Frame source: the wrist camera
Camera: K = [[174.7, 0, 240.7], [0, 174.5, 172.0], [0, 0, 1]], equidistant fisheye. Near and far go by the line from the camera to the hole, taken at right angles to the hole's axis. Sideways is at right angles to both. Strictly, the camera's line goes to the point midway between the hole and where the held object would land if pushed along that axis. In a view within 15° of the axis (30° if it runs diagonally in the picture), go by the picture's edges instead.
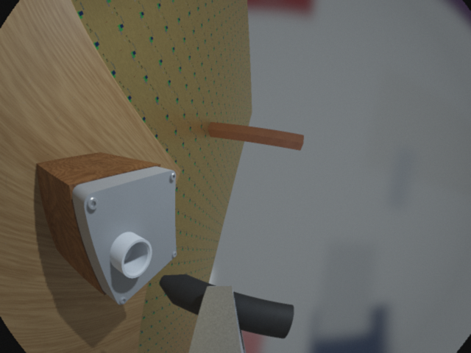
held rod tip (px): (163, 280)
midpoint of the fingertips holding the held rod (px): (224, 296)
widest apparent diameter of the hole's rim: 33 px
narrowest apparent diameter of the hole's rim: 21 px
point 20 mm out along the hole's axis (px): (160, 272)
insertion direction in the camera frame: [-0.95, -0.19, 0.24]
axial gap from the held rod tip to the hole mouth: 22.0 mm
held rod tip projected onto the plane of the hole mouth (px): (138, 266)
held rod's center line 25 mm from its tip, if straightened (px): (197, 297)
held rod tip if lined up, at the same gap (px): (162, 273)

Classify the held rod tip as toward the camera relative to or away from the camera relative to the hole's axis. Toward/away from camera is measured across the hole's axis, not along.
away

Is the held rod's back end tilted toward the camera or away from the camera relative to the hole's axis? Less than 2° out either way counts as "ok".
ok
